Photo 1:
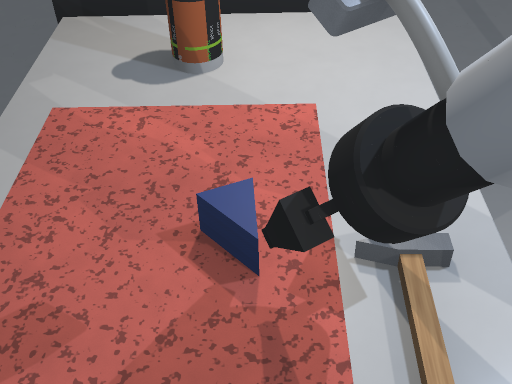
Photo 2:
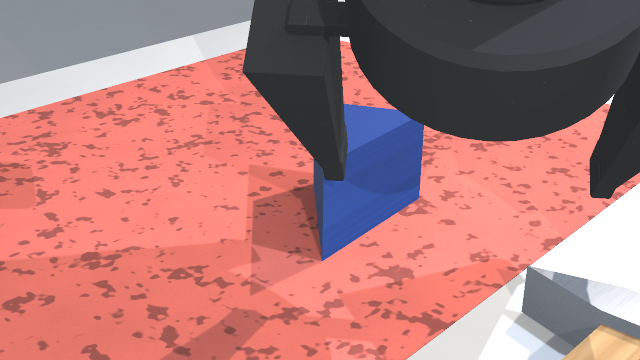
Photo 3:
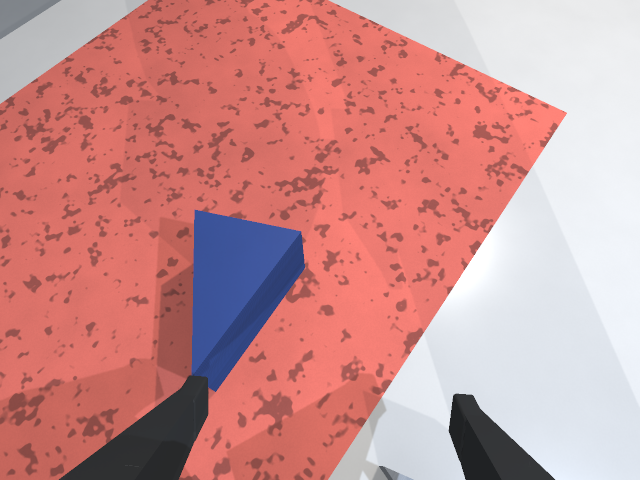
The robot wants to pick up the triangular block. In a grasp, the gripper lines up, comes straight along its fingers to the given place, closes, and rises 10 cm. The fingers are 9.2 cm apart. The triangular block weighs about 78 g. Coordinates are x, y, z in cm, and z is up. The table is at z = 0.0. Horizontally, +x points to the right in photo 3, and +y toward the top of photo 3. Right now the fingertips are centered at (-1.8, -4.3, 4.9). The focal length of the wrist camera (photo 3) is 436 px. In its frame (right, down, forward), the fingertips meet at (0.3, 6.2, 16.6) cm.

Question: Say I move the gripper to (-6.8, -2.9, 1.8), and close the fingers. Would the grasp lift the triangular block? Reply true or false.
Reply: true

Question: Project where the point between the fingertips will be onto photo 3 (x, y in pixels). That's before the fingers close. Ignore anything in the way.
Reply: (219, 379)

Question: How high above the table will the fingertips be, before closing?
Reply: 1.8 cm

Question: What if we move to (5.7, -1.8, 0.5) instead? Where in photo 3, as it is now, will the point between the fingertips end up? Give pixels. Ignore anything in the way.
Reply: (480, 361)

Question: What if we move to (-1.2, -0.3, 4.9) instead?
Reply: (341, 303)

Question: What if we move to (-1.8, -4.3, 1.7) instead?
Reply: (327, 412)

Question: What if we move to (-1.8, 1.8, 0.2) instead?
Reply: (326, 294)
